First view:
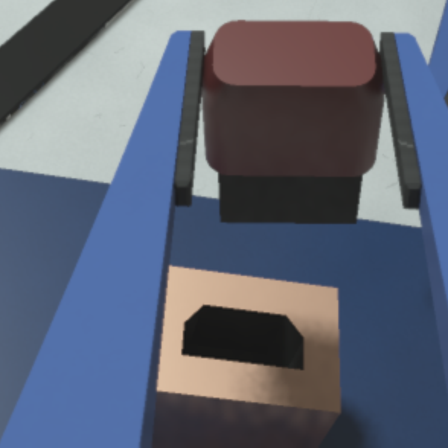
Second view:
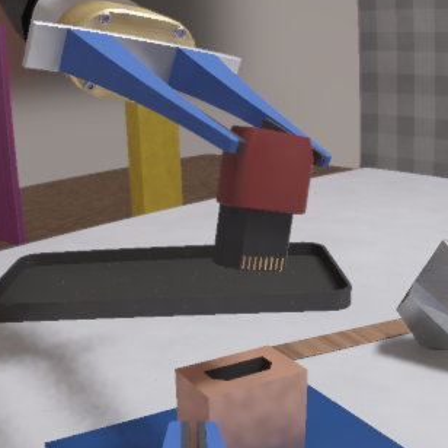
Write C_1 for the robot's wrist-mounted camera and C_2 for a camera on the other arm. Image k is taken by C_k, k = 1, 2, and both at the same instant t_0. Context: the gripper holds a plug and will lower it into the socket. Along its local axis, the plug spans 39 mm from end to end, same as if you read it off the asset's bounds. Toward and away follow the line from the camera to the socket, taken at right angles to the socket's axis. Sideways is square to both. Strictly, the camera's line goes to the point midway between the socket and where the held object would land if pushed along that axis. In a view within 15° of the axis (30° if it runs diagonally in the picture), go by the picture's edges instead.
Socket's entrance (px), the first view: (244, 335)
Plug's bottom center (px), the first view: (287, 197)
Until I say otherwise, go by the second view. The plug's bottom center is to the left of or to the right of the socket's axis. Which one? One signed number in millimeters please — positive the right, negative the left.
3.9
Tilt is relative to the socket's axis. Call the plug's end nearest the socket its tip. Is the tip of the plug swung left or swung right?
It's swung left.
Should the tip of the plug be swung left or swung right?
It should be swung right.
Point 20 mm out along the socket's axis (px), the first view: (267, 284)
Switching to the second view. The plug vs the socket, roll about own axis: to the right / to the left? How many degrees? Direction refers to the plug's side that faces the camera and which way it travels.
Right, 1 degree
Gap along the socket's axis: 35.4 mm
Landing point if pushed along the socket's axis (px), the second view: (253, 378)
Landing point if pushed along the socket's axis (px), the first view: (245, 296)
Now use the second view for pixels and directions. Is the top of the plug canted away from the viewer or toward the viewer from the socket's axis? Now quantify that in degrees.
Away, 8 degrees
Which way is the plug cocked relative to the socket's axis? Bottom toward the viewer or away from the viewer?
Toward
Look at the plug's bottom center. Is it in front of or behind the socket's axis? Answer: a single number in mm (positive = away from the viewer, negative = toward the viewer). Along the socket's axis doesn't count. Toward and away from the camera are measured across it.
-6.4
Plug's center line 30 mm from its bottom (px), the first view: (292, 91)
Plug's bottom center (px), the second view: (252, 267)
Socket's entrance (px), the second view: (241, 369)
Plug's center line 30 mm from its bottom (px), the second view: (267, 164)
